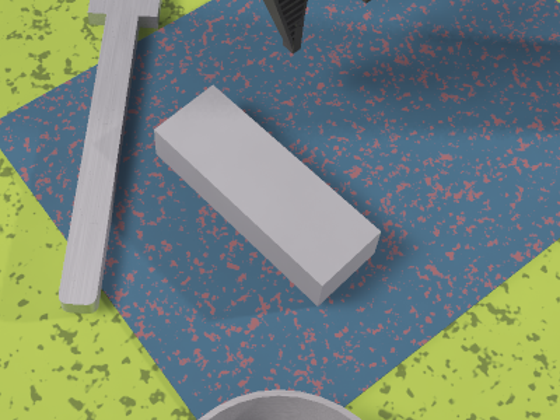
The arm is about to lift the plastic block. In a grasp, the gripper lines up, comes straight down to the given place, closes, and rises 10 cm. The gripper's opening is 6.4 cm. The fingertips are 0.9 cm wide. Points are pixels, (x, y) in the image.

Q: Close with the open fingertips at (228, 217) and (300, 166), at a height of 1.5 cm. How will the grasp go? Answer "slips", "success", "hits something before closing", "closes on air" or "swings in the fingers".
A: success
